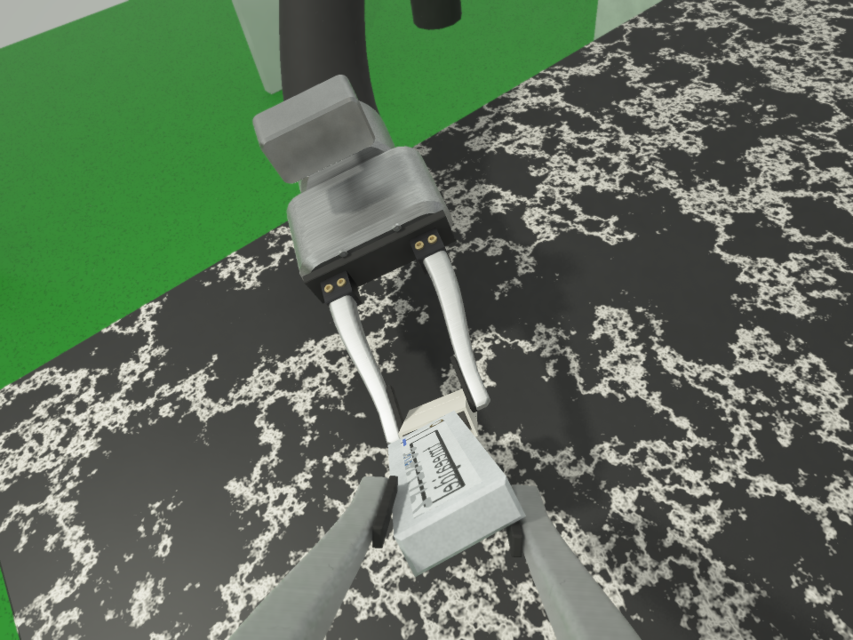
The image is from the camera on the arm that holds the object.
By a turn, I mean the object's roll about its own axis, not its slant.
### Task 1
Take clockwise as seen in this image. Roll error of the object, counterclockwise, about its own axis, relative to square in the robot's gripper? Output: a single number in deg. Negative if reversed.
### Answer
+29

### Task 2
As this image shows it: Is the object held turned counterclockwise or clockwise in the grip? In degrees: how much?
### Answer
29 deg counterclockwise
